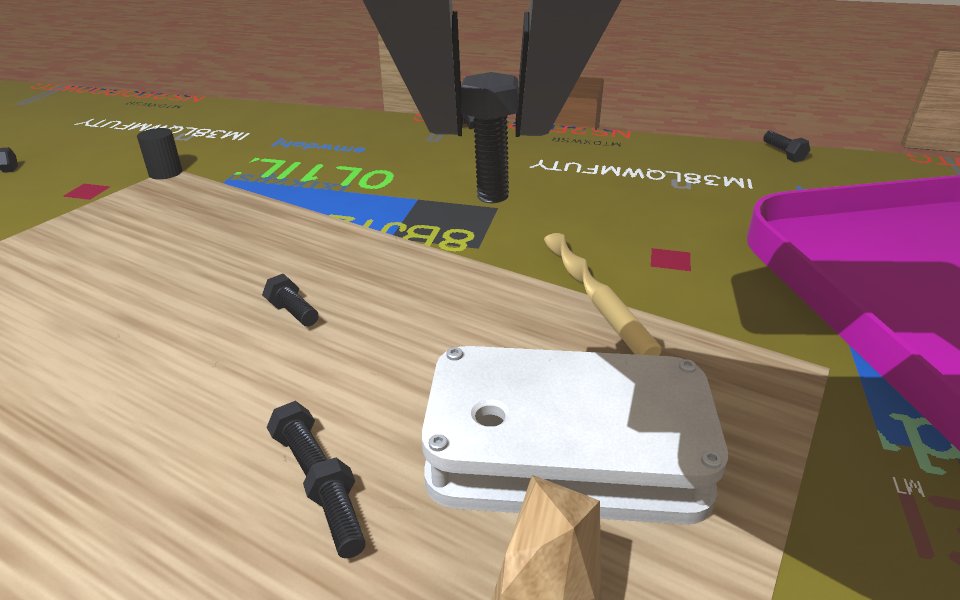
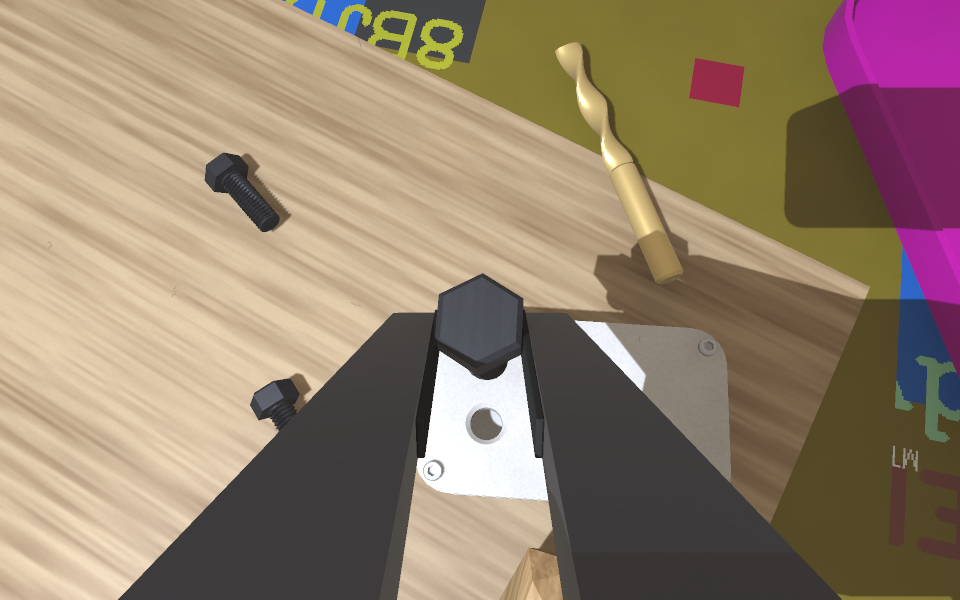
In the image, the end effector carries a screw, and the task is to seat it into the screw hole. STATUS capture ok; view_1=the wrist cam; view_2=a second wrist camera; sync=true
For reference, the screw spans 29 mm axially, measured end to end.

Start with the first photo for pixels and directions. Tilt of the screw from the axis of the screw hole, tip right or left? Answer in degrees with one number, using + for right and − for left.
2

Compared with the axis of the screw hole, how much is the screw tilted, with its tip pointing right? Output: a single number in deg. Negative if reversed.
2

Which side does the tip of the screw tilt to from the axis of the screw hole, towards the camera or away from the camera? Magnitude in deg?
0°

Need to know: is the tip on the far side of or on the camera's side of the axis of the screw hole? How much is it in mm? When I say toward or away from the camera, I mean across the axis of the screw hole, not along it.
3 mm to the far side
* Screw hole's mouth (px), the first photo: [490, 412]
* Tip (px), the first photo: [493, 196]
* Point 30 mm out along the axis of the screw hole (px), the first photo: [490, 333]
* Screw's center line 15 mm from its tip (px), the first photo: [491, 138]
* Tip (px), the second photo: [487, 359]
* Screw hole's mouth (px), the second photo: [486, 423]
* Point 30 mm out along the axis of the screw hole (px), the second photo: [486, 408]
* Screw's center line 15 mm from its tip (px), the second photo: [483, 340]
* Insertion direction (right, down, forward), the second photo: [0.01, 0.29, 0.96]
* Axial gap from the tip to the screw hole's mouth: 70 mm
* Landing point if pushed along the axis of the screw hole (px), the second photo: [487, 410]
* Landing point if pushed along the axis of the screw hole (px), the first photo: [491, 404]

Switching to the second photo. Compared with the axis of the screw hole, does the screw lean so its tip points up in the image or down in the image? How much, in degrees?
0°

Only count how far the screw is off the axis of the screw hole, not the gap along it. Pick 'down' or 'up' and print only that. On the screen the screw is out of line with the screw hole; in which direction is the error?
up

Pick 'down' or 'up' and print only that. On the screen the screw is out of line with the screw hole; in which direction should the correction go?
down
